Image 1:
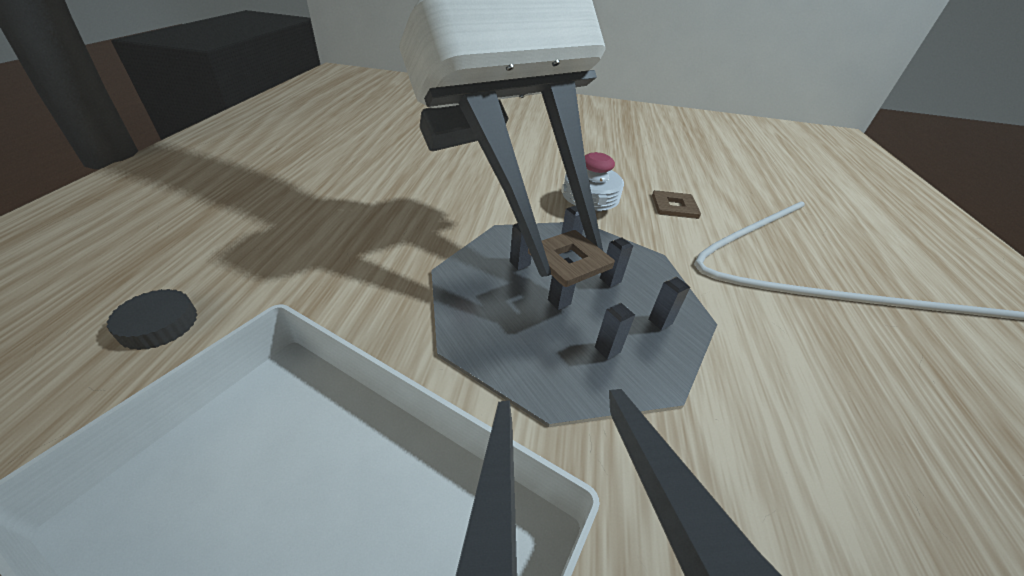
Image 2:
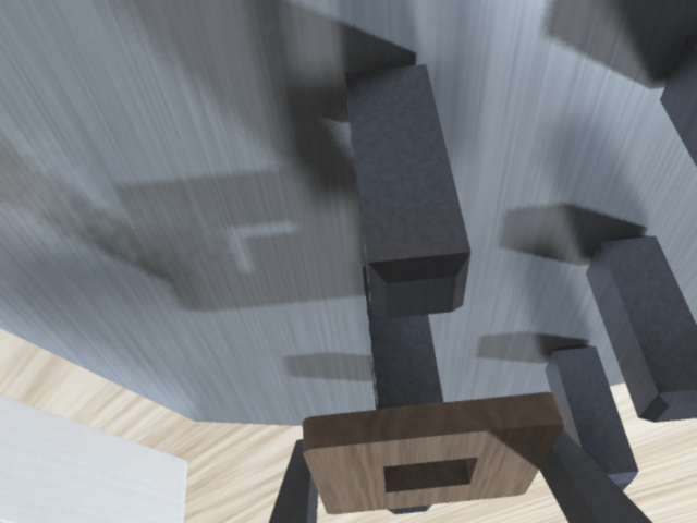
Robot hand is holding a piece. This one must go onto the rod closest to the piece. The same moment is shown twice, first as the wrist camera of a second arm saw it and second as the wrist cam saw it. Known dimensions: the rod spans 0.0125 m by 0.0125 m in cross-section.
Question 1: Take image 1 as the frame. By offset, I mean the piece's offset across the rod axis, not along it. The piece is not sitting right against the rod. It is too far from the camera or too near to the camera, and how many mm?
Too far from the camera, by 1 mm.

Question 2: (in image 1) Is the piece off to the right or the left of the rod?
It's off to the right.
